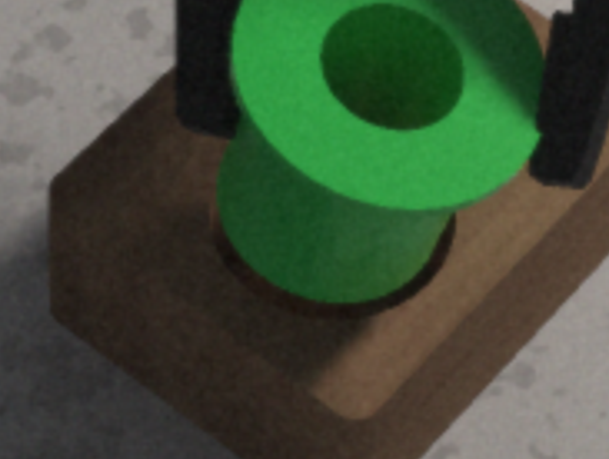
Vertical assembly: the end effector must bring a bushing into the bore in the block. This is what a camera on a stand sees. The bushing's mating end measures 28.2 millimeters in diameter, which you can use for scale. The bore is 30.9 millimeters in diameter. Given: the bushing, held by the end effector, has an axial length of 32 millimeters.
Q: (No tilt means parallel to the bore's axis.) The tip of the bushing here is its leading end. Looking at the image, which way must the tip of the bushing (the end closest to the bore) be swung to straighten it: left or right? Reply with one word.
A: right

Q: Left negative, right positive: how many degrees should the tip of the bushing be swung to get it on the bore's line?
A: 11°

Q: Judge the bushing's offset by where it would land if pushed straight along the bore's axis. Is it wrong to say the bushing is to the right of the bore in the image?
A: Yes

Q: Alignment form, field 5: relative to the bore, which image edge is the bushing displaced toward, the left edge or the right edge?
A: Left edge

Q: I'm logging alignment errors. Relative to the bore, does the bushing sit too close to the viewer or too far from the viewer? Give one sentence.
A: It sits too close to the viewer.

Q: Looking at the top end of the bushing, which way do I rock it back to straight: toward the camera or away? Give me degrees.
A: Away from the camera, 2°
